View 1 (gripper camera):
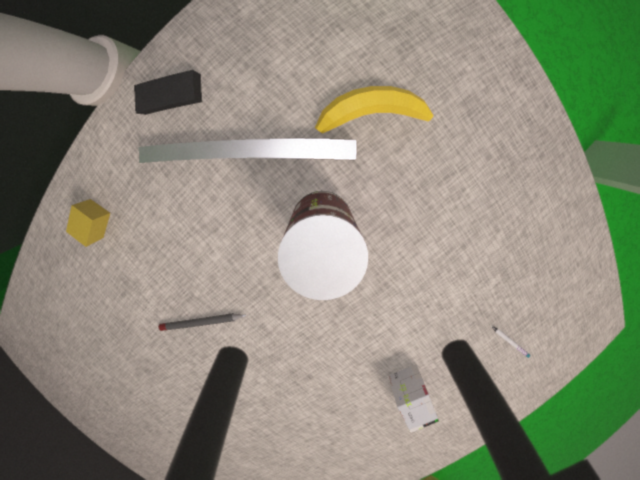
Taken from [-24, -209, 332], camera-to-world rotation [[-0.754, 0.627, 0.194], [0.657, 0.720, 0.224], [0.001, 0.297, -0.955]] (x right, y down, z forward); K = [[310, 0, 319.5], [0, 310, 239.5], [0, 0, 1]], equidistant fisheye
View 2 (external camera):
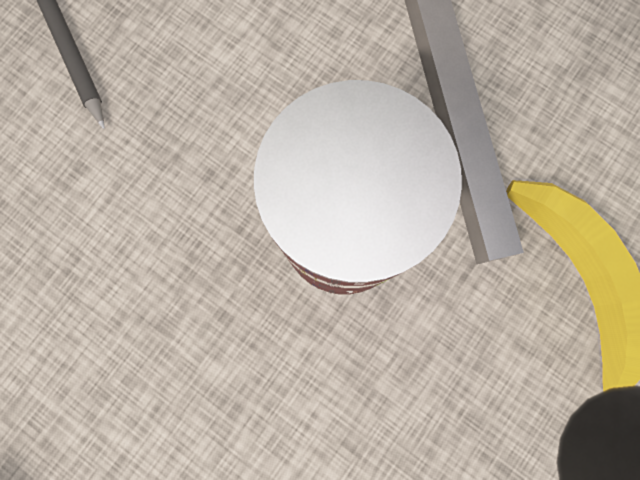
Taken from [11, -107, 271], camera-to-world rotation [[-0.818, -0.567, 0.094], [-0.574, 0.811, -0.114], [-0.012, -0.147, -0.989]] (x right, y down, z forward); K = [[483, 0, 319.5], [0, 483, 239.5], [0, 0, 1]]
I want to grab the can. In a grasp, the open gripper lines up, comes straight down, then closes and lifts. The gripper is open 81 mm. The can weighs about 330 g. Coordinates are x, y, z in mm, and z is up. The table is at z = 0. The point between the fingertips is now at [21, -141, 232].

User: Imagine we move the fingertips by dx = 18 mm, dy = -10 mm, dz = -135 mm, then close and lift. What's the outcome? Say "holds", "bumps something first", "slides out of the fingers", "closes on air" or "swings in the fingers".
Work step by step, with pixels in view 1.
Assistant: Open fingertips: [259, 255] and [359, 254]
Their height above the table: 97 mm
Way in: a finger hits the can at [365, 261].
Answer: bumps something first

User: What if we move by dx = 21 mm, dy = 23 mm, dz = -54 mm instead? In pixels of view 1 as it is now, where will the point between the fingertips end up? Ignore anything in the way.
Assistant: [337, 341]

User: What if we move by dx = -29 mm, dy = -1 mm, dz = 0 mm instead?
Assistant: [404, 314]

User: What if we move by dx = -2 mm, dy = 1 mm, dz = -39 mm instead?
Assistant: [345, 310]

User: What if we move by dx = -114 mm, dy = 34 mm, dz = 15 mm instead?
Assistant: [605, 253]

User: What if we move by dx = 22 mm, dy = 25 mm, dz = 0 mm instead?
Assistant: [343, 410]

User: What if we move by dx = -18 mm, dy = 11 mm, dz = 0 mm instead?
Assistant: [396, 348]

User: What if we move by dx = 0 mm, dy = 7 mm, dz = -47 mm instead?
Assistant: [348, 312]

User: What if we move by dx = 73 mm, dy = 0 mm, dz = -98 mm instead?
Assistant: [262, 324]
